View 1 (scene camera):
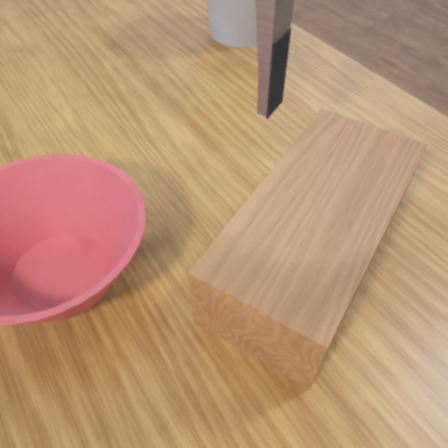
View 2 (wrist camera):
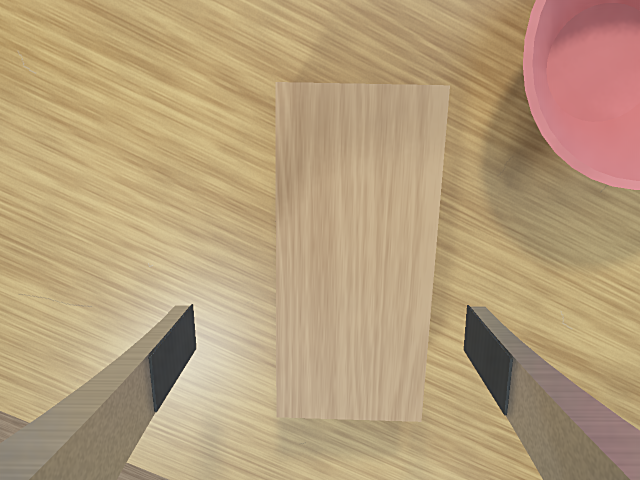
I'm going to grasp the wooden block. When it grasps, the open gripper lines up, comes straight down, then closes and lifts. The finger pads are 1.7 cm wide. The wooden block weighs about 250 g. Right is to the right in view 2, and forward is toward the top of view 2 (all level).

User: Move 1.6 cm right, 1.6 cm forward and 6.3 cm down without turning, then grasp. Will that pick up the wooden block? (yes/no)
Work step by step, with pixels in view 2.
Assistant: Open fingertips: (265, 239) and (461, 239)
Their height above the table: 1.5 cm
Way in: clear.
The fingers overlap it by 3.1 cm from their tips.
Width at the pads: 6.4 cm
Once gripped, the pads press on it head-on.
Weight: about 250 g
Center of mass: (352, 252), 0.4 cm horizontally from the middle of where it's gripped
The pads can hold that.
Answer: yes
